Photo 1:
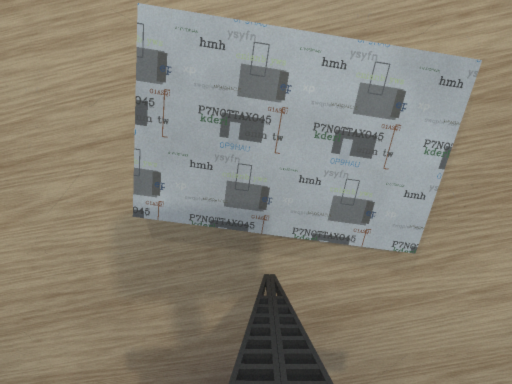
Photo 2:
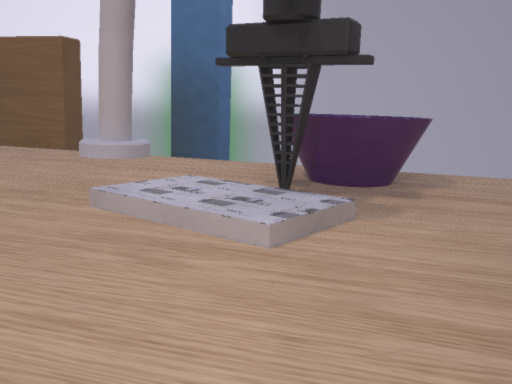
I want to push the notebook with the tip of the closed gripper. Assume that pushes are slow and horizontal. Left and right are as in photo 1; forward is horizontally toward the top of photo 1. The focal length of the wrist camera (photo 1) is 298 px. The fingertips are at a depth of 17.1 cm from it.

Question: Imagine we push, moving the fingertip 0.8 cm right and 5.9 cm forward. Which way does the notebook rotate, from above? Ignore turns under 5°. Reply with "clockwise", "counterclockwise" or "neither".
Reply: neither

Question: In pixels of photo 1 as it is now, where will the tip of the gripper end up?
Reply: (285, 176)

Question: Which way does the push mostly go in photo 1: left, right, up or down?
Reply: up

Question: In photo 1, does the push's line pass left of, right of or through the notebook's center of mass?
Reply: Through it

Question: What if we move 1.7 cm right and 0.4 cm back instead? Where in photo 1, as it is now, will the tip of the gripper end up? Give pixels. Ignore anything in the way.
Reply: (298, 282)
